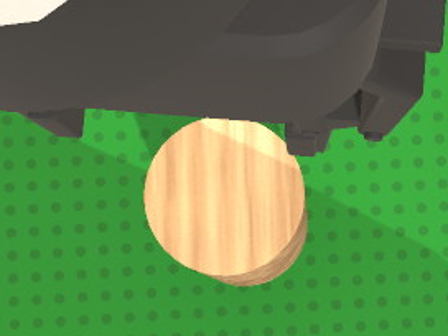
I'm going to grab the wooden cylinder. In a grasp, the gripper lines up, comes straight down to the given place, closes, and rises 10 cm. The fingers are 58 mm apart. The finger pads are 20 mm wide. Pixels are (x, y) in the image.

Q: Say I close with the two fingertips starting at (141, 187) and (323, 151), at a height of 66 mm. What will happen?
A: It's held firmly, and lifts cleanly.
